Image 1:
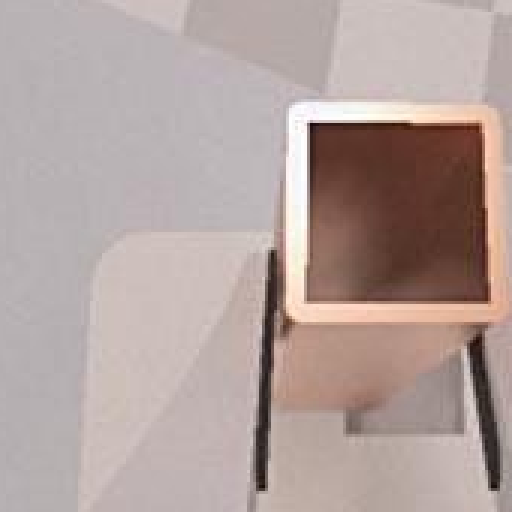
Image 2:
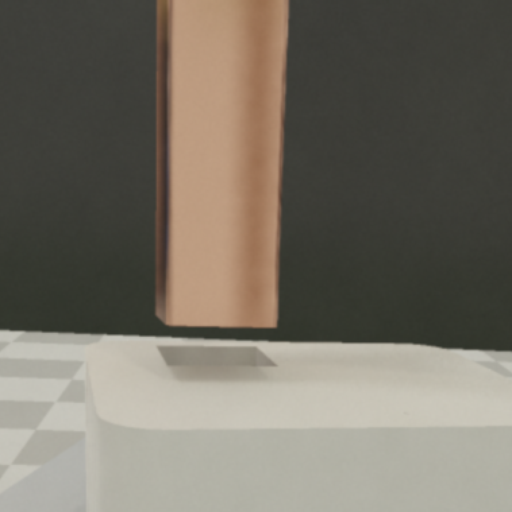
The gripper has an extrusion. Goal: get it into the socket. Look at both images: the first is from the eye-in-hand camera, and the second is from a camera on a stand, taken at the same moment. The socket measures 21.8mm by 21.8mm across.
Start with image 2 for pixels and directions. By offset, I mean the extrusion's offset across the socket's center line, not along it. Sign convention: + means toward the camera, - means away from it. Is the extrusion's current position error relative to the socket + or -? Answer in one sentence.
The error is +.

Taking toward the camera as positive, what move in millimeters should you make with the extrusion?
-15.8 mm

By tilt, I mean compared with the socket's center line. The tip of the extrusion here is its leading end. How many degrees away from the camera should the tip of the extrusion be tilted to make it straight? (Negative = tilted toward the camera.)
3°

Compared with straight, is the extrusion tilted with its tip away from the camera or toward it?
It's tilted with its tip toward the camera.

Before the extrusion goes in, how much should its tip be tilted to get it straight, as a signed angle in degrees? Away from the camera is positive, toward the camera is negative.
+3°
